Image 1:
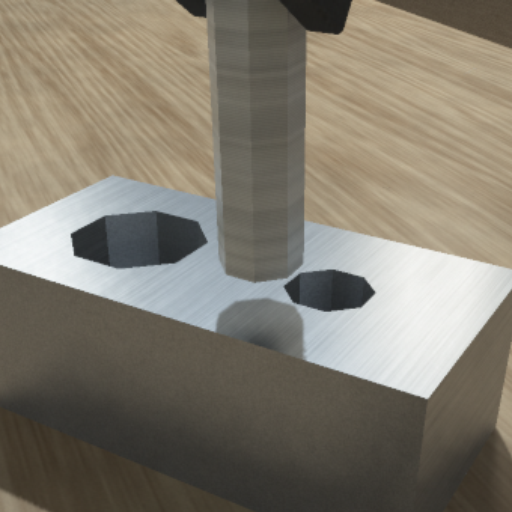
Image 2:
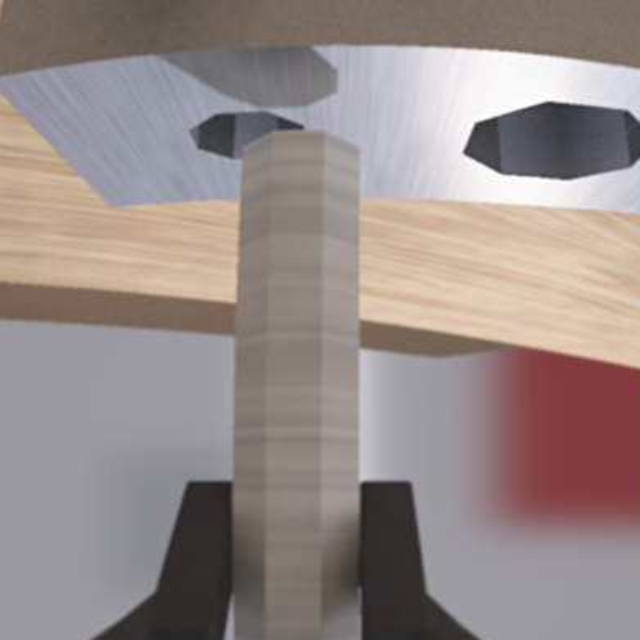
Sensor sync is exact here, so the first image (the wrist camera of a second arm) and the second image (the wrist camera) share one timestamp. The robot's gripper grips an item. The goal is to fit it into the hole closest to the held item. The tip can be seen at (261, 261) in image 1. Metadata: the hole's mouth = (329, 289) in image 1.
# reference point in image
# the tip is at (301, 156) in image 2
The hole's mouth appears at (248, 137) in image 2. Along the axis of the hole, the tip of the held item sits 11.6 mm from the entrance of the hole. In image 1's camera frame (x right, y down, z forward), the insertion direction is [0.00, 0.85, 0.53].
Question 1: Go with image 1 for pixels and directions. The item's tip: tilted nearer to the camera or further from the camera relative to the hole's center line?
further

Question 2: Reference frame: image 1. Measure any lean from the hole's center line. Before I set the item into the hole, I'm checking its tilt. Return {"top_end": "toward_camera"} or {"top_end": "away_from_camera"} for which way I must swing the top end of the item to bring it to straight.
{"top_end": "away_from_camera"}

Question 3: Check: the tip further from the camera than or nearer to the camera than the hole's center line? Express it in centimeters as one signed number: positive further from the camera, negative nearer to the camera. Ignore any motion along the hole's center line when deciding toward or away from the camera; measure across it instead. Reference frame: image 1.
-0.8
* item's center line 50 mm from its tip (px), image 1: (256, 54)
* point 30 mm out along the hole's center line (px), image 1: (335, 179)
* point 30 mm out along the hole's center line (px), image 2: (244, 279)
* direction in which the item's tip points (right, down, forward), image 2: [0.00, -1.00, 0.02]
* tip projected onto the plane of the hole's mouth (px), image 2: (302, 99)
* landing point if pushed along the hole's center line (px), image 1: (260, 303)

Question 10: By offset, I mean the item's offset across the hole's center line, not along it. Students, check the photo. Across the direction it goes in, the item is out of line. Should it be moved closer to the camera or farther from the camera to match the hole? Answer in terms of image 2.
Farther

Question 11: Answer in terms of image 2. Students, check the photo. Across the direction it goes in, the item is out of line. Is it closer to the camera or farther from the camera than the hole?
Closer
